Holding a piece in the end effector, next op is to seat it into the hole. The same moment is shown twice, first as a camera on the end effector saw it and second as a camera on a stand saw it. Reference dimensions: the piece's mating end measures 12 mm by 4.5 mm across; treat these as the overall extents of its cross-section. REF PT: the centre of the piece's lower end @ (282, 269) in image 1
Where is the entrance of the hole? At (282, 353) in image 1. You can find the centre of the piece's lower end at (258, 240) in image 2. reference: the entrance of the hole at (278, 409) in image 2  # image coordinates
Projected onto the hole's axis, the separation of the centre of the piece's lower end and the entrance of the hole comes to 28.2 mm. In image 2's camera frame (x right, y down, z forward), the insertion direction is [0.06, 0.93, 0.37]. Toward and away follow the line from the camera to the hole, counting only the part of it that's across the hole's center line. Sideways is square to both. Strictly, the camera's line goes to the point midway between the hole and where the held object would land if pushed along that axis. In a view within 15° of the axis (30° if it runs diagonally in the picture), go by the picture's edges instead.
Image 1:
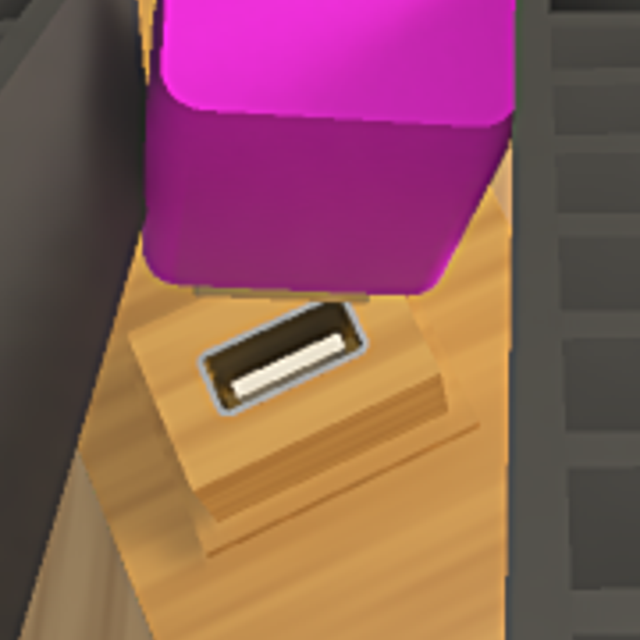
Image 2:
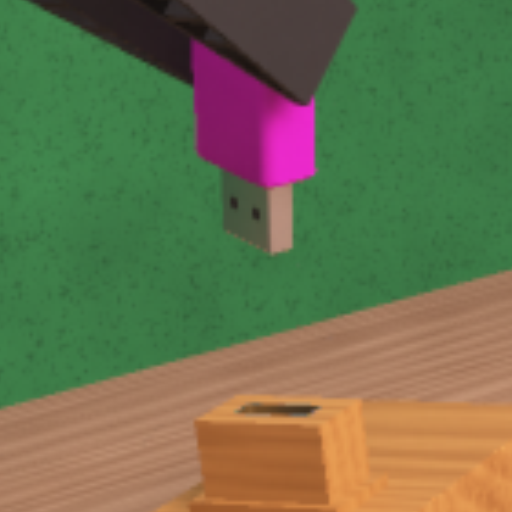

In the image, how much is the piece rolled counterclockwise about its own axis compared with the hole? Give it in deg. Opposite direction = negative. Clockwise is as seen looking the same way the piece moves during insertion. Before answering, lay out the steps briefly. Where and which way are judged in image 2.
Across its tip, its midline runs from (246, 243) to (270, 236)
Matched to the hole, that would run from (251, 245) to (265, 235)
So it's rolled about 26° clockwise
Answer: -26

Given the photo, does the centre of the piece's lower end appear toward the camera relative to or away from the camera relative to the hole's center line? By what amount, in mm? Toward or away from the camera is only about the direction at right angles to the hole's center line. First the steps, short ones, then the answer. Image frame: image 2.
Image 2: tip at (258, 240), hole at (278, 409)
Image 1: tip at (282, 269), hole at (282, 353)
Let g be the gap along the axis, d the offset away from image 2's camera, and s the offset to the right in image 2
s ≈ 0.4 mm
In image 2 it looks 26.0 mm out along the axis: 0.96 g + 0.27 d = 26.0
In image 1 it looks 5.2 mm out along the axis: 0.3 g + 0.83 d + 0.46 s = 5.2
Solving: g = 28.3 mm, d = -4.2 mm
Answer: Toward, 4.2 mm

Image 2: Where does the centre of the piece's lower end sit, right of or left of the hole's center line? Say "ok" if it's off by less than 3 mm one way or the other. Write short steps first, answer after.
Tip at (258, 240), hole at (278, 409)
Gap along the axis ≈ 28.2 mm
Pushed straight in, it lands at (281, 416)
Its miss has a component of 2.5 px right
Scale that way ≈ 6.42 px/mm
Offset = 2.5 / 6.42 = 0.4 mm
Answer: ok

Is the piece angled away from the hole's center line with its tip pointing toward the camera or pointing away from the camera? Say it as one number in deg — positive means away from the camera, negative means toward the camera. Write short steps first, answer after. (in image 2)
If it were straight, the piece would be seen about 78° from end-on
It's seen about 68° from end-on
Its back end leans 78 - 68 = 10° toward the camera, so its tip points away from the camera
Answer: 10

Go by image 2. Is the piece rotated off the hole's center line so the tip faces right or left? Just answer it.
Left

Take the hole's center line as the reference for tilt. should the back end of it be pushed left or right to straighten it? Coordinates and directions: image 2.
left

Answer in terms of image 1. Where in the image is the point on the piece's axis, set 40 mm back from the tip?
(341, 42)

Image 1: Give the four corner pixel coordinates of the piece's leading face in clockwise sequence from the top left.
(196, 233), (370, 242), (368, 305), (192, 297)

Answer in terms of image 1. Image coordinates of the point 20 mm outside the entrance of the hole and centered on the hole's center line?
(248, 277)

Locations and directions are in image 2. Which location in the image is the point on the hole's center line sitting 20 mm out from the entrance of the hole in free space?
(261, 286)

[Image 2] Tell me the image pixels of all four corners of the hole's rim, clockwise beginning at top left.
(235, 413), (250, 404), (320, 406), (306, 415)

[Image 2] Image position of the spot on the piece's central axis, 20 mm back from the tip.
(254, 115)

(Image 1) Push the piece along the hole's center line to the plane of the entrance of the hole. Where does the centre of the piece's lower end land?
(326, 377)
